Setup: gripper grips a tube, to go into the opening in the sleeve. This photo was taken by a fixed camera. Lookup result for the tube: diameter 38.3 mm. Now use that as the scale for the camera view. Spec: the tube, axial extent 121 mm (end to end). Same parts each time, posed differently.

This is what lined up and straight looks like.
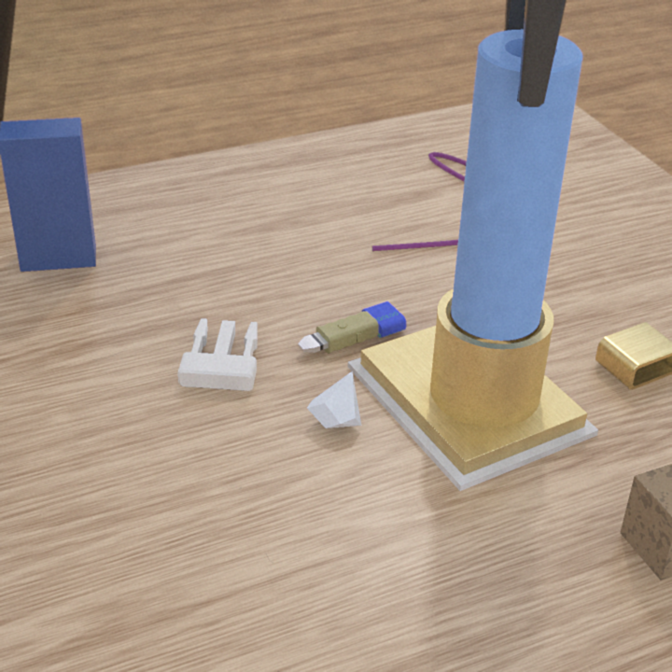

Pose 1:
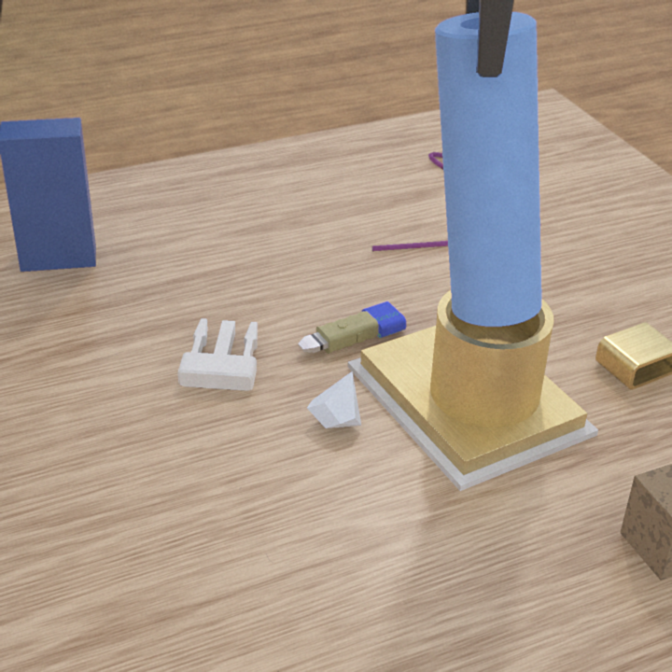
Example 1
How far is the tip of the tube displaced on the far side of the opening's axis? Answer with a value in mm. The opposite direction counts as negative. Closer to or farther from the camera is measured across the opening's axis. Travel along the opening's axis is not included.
0.0
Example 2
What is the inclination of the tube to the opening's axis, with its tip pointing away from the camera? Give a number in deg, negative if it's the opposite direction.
-8
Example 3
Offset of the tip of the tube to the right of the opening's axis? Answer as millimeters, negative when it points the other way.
0.1
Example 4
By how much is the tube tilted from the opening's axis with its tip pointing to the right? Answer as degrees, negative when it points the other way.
9

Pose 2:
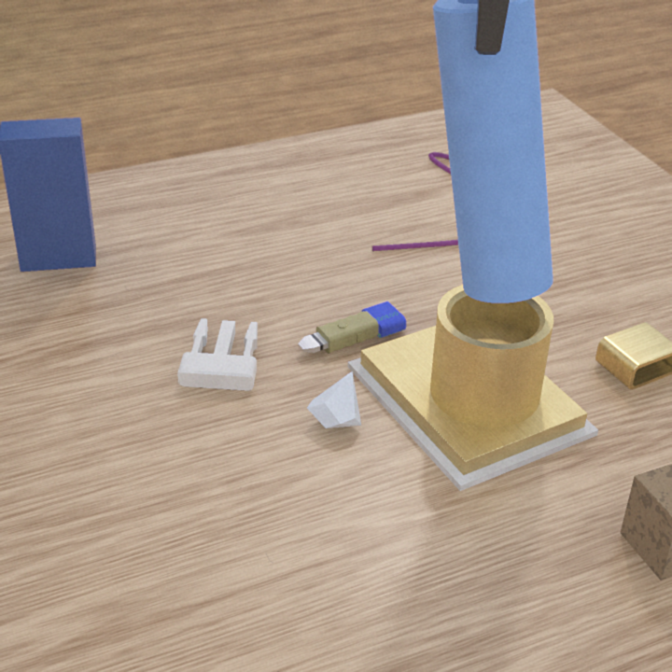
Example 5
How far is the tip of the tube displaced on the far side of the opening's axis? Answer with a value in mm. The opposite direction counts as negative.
5.6
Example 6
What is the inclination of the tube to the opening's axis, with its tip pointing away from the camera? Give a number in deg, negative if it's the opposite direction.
-8
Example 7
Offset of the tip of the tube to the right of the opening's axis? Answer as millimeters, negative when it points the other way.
3.5
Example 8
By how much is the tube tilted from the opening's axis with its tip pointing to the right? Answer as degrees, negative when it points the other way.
12
